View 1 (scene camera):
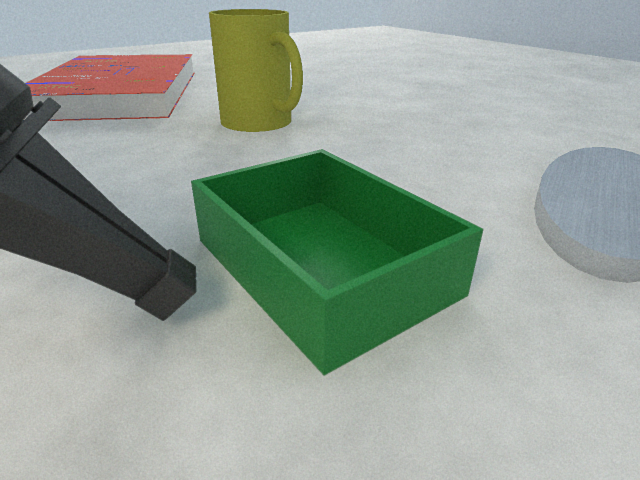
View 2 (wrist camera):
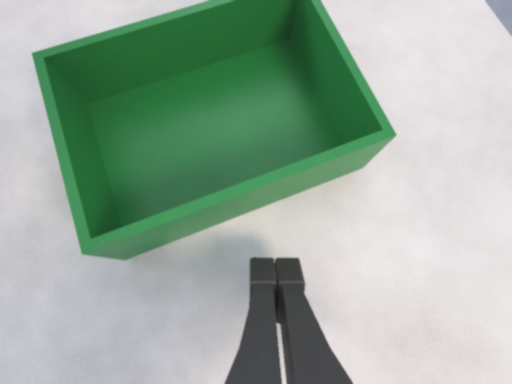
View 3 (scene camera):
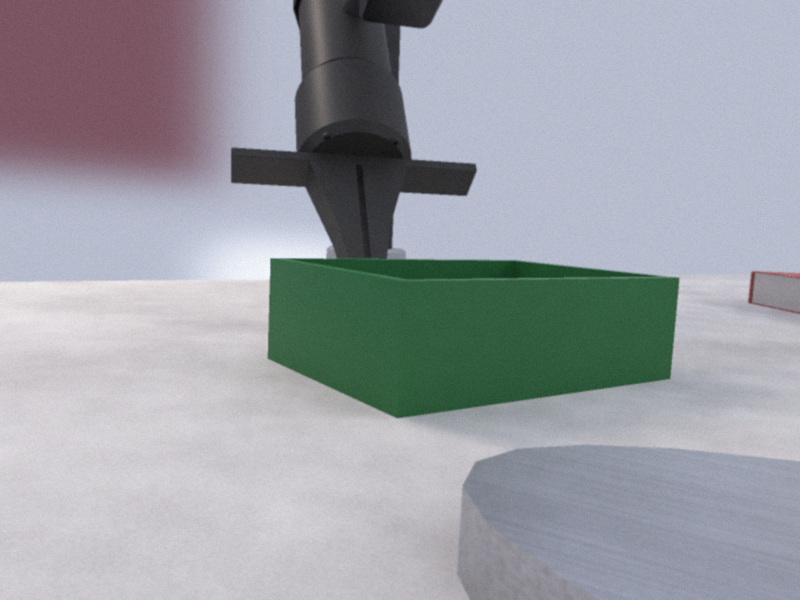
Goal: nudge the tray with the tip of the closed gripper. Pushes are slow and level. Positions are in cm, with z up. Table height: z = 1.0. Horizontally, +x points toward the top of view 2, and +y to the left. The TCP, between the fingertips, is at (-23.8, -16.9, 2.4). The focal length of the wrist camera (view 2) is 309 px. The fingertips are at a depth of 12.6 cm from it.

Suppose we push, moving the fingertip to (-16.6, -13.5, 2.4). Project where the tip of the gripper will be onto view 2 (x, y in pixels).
(198, 118)

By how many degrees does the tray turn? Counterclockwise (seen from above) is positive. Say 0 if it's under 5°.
-23
